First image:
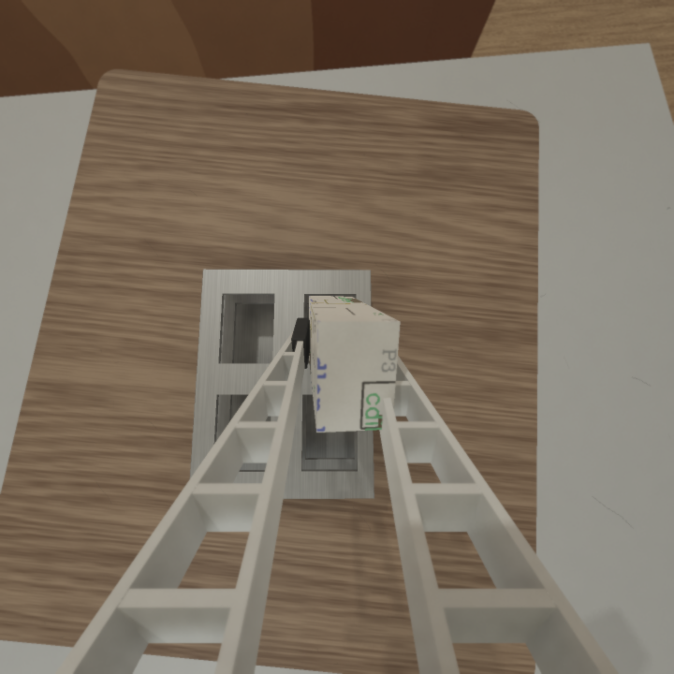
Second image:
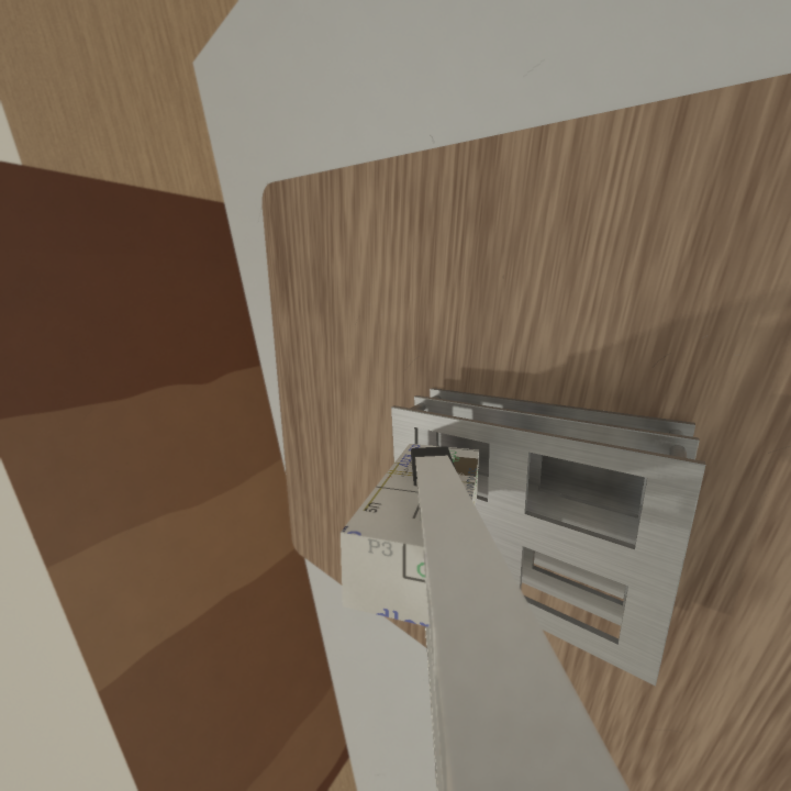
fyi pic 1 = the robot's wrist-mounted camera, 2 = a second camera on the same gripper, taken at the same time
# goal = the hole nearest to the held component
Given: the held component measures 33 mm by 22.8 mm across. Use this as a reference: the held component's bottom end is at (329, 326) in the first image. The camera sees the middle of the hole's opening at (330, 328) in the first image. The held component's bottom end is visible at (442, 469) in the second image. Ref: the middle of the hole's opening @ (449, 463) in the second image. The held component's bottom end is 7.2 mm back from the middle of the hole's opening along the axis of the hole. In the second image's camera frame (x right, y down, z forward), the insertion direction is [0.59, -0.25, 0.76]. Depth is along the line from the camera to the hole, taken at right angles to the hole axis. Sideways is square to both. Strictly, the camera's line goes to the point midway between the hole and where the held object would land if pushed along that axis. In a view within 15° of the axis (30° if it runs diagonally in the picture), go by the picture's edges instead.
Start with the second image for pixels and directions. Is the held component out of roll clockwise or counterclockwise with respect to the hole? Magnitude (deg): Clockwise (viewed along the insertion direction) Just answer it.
0°
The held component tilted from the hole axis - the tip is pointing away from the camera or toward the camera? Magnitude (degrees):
19° away
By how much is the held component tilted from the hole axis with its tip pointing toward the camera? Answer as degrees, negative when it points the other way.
-19
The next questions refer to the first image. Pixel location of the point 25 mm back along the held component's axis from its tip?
(335, 336)
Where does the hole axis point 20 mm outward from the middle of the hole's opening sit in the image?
(329, 321)
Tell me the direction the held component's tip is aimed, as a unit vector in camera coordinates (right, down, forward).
[-0.13, -0.23, 0.97]
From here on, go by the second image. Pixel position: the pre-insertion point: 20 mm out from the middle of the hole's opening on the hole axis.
(428, 480)
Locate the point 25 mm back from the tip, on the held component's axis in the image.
(433, 492)
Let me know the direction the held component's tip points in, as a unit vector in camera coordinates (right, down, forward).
[0.28, -0.17, 0.95]
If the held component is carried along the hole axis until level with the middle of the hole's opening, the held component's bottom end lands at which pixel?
(449, 463)
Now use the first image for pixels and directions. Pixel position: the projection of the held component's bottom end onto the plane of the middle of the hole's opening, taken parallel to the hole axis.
(329, 328)
